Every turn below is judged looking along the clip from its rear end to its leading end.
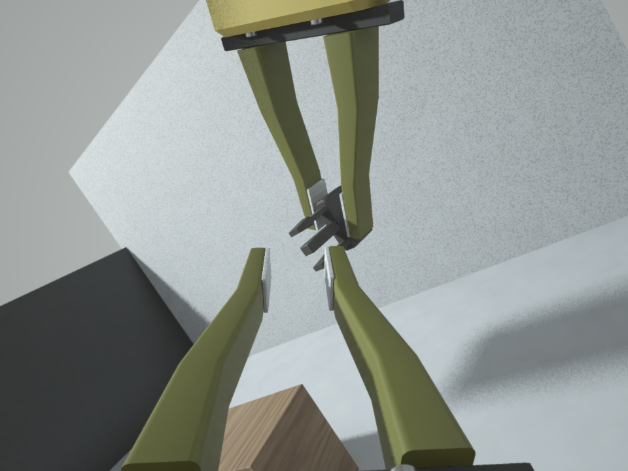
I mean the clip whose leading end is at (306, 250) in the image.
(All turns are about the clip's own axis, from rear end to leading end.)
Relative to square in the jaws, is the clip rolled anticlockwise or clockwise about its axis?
clockwise
